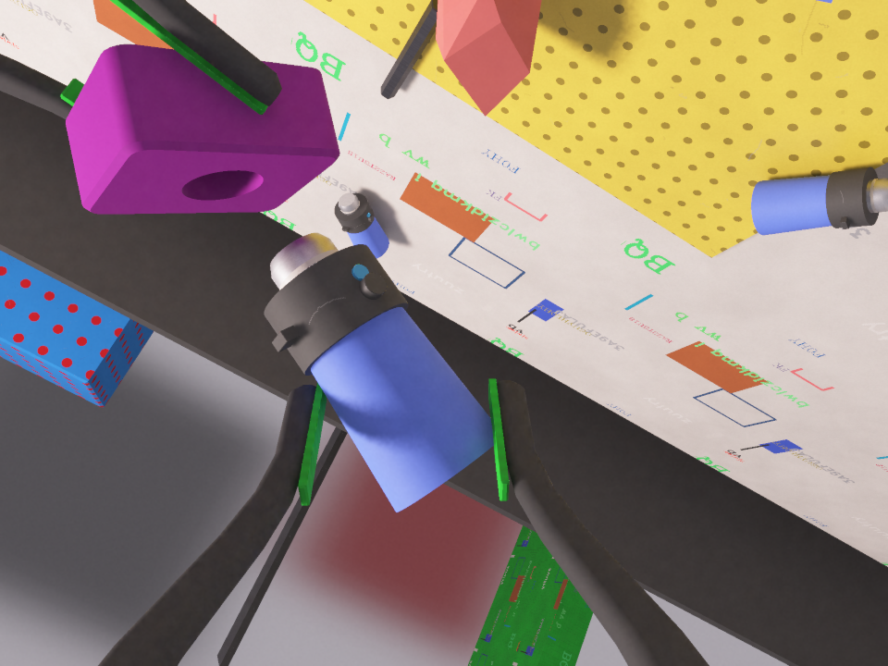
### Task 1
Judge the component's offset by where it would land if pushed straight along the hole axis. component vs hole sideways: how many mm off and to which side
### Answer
10.2 mm, right
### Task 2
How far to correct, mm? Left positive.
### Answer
10.2 mm
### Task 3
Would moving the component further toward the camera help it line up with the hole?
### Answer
Yes
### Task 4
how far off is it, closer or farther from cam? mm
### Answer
farther, 10.6 mm
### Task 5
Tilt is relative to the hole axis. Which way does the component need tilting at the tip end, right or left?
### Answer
Right
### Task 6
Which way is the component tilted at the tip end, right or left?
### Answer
Left
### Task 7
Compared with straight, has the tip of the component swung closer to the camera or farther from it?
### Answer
farther
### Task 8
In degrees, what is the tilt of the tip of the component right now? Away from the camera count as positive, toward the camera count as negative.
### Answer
+5°
